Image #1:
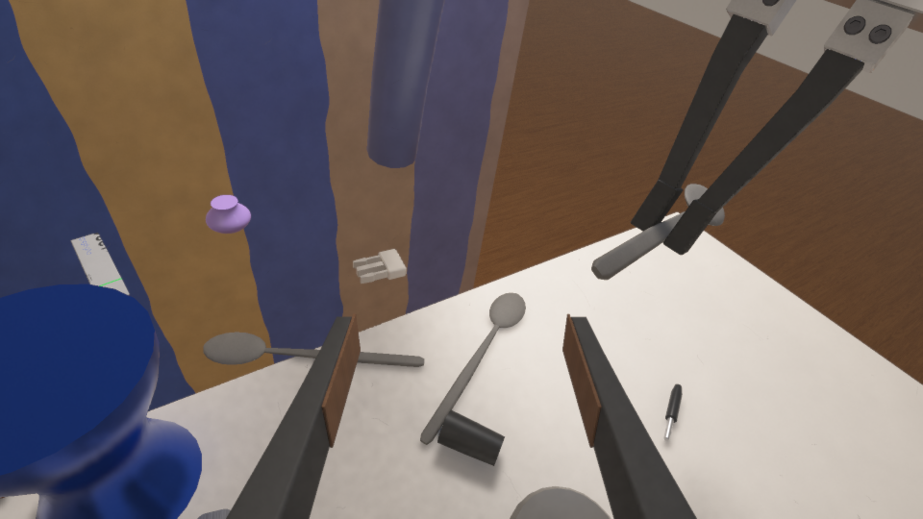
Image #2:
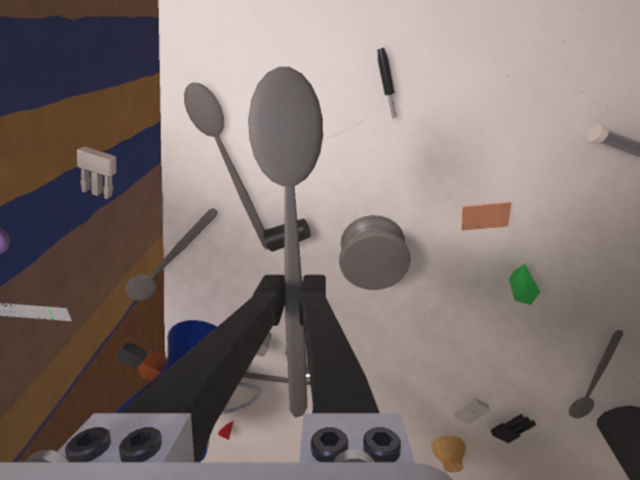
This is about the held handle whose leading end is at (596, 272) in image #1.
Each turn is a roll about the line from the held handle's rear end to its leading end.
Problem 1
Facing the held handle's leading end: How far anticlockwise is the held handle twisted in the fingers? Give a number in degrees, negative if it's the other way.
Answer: -21
